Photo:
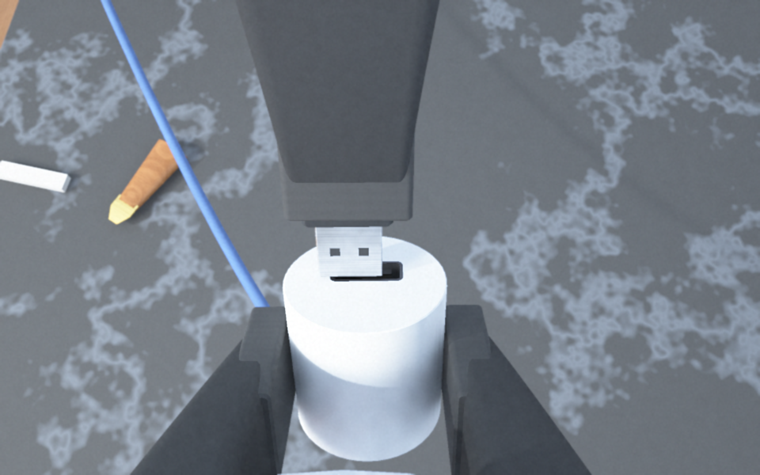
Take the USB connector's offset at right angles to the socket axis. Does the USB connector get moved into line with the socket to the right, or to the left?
right
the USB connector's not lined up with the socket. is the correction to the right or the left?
to the right
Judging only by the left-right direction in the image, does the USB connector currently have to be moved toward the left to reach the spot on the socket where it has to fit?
No
